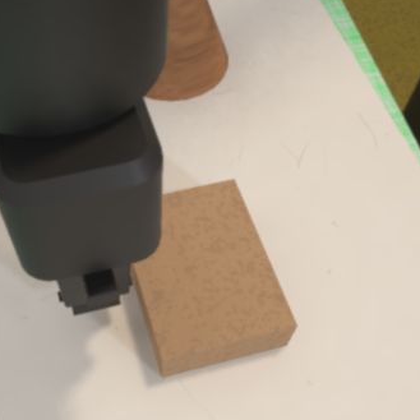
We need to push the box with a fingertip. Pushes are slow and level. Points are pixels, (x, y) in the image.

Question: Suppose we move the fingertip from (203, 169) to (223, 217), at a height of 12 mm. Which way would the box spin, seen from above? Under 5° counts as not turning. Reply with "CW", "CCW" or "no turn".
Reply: CW
